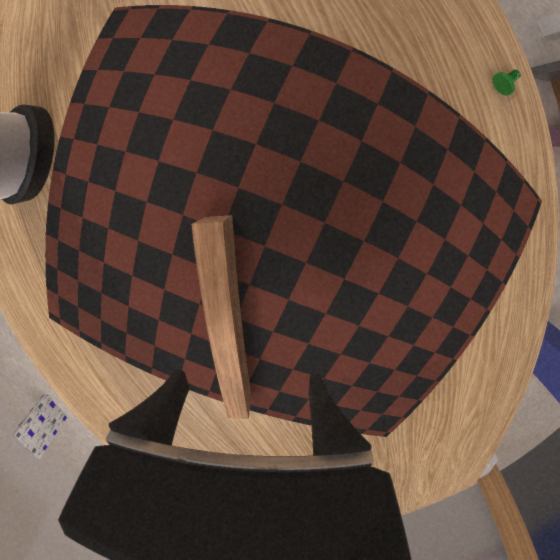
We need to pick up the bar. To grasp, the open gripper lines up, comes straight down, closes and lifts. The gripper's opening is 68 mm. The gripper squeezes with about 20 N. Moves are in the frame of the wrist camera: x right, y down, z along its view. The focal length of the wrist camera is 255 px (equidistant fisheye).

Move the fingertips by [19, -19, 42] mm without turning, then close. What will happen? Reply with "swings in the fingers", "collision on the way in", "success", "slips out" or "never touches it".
collision on the way in

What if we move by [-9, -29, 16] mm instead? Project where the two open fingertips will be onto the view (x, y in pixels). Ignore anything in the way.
[180, 325] and [292, 327]

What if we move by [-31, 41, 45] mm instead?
[174, 402] and [258, 409]

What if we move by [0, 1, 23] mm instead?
[199, 367] and [305, 370]
